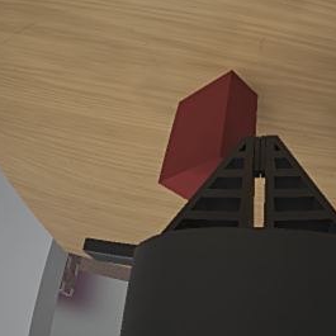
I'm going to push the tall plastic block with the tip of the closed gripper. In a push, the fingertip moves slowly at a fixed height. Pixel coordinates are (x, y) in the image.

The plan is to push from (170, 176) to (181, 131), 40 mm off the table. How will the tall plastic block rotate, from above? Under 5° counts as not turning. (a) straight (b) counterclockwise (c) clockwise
c

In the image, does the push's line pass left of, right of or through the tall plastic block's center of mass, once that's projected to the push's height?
Left of it

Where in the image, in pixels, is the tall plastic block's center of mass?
(210, 136)
